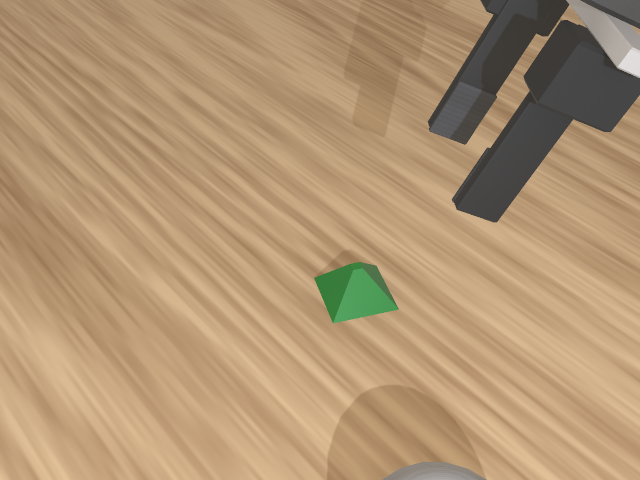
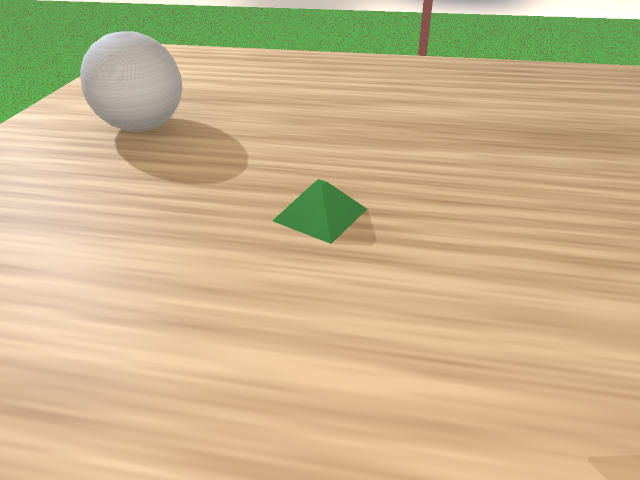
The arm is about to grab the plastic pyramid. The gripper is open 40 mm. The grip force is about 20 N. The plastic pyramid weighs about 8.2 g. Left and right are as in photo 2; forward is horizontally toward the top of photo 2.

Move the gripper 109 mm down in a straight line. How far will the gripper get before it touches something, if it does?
All the way
